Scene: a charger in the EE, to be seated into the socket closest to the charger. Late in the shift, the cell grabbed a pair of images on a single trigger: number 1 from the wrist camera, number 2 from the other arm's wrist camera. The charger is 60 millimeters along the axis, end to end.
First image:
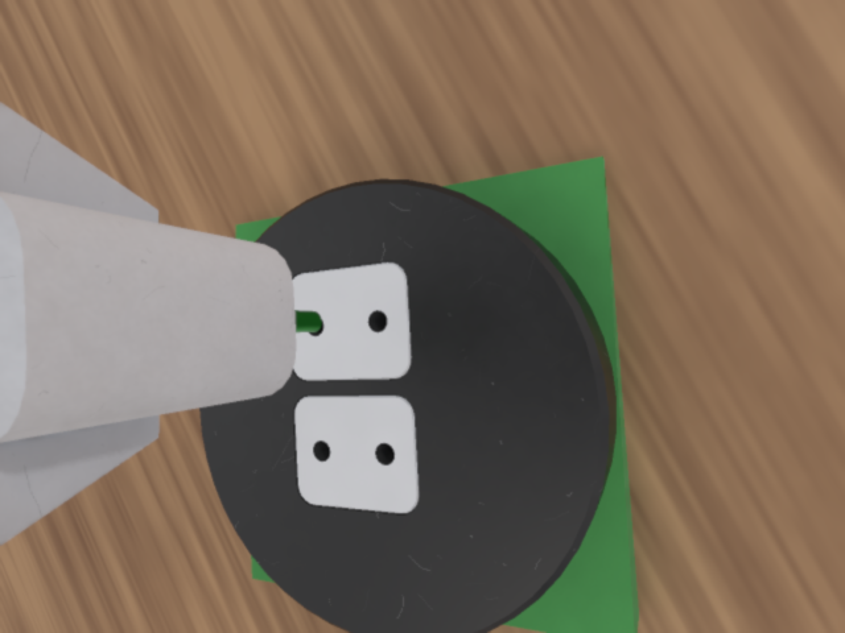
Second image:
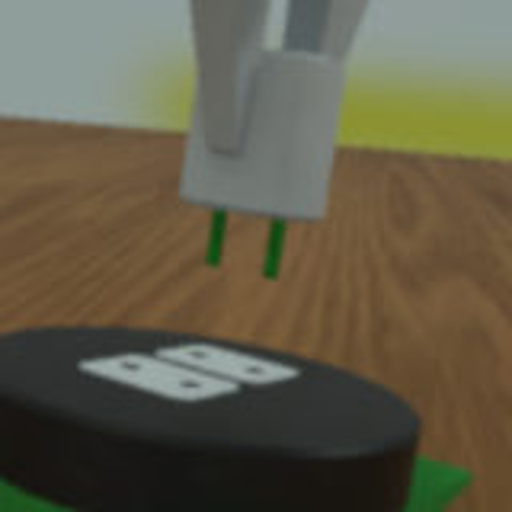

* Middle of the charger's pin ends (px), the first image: [277, 324]
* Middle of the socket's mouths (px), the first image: [345, 323]
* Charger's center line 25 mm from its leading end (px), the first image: [178, 324]
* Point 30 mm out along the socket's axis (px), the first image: [264, 323]
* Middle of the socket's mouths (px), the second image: [226, 362]
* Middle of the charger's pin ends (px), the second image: [240, 272]
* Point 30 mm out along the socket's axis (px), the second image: [242, 258]
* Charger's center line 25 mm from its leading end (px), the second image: [254, 183]
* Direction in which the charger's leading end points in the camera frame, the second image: [-0.14, 0.98, 0.12]
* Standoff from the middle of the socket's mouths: 26.2 mm
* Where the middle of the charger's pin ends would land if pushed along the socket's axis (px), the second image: [226, 362]
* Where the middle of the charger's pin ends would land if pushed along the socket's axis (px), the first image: [346, 324]

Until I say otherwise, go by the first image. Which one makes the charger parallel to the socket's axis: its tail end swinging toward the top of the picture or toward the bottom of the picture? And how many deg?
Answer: 0°

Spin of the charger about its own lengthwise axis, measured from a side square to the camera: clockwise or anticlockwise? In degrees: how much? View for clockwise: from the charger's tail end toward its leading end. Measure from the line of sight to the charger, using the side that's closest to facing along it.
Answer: 4° anticlockwise

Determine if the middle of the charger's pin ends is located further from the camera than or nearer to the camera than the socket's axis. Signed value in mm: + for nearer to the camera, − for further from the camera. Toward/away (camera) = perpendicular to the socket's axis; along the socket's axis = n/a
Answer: 0.2

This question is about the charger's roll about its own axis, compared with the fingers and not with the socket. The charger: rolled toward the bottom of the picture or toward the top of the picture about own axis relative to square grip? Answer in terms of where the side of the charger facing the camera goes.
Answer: Up

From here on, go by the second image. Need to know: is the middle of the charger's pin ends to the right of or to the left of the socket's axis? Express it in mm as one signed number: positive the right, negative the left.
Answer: 0.1
